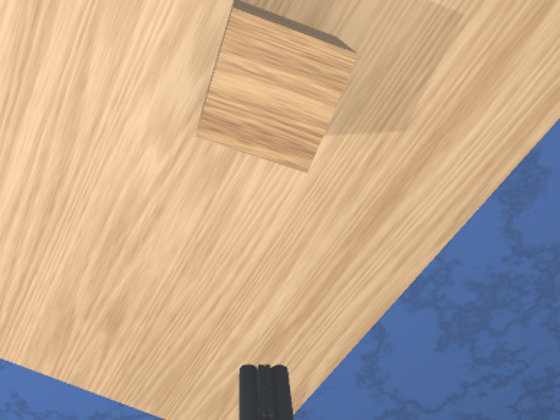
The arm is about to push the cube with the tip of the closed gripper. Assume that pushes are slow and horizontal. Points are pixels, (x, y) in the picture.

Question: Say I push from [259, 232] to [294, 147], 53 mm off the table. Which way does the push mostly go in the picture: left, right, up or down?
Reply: up

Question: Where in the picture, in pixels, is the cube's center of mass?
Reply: [269, 83]

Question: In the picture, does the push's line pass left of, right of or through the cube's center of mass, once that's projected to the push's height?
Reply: Right of it

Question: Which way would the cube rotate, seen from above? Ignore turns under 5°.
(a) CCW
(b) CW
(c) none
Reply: a
